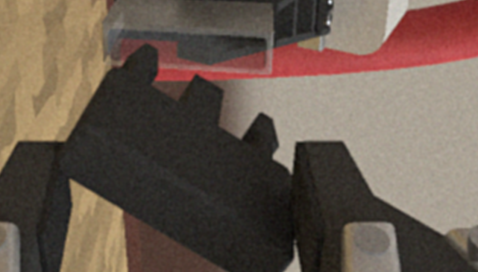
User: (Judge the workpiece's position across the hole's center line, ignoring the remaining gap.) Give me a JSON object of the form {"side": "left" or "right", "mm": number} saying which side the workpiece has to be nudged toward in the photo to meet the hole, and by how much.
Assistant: {"side": "left", "mm": 5.6}
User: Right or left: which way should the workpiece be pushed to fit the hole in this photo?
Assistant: It should be pushed to the left.
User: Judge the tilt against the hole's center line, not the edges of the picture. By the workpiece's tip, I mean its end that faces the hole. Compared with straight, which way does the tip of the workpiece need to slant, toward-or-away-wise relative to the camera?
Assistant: Toward the camera
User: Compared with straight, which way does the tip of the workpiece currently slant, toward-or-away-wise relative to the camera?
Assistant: Away from the camera
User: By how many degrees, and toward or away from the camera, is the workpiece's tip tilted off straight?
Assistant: 2 degrees, away from the camera.
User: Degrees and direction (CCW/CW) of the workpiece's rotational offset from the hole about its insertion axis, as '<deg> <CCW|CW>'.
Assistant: 30 CW
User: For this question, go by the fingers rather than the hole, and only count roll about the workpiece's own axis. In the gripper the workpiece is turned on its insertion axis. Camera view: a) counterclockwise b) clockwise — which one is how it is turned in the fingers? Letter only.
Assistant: b
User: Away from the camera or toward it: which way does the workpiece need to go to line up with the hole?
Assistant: toward
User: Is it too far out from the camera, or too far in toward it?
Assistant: Too far out from the camera, 4.9 mm.
